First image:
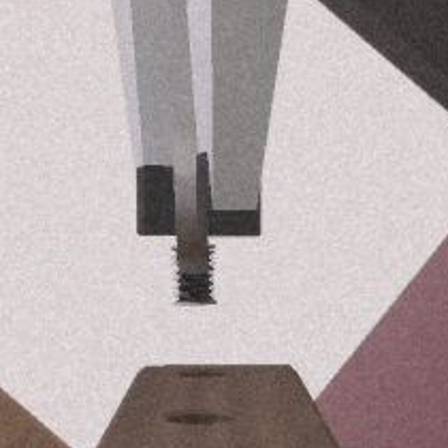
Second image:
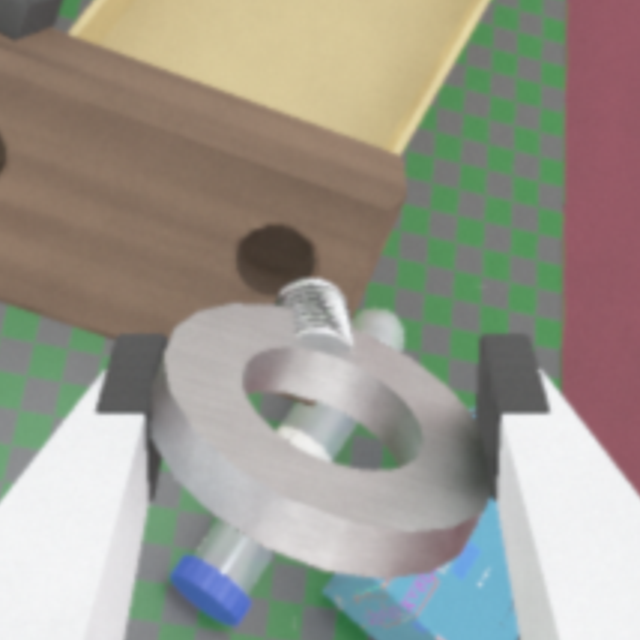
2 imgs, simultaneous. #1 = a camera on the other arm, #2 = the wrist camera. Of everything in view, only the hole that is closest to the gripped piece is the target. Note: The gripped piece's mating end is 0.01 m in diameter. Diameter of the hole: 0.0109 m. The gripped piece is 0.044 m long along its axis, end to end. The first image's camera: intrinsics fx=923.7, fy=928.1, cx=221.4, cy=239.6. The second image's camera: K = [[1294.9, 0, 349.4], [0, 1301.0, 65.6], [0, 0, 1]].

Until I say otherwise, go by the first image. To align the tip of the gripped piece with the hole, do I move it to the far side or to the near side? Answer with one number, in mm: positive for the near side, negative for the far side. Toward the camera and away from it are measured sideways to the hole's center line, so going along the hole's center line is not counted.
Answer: +4.5
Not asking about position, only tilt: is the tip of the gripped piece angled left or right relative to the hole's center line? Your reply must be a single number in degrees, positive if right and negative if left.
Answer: +1
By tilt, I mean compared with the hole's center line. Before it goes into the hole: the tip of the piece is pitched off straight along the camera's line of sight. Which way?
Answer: Toward the lens
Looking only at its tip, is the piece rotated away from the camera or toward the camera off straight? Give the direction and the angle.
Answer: Toward the camera, 4°
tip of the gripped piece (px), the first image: (195, 304)
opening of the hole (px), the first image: (204, 372)
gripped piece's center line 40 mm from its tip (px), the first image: (190, 115)
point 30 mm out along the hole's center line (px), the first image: (203, 226)
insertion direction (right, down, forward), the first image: [0.00, 1.00, 0.01]
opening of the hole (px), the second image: (275, 263)
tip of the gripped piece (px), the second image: (309, 312)
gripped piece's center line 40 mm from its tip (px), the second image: (333, 519)
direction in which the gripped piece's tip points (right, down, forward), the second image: [-0.09, -0.32, 0.94]
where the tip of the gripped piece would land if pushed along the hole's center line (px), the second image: (310, 262)
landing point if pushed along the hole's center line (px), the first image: (195, 369)
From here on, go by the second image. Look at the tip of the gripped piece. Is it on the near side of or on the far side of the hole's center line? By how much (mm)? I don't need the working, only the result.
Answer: near side, 0.4 mm
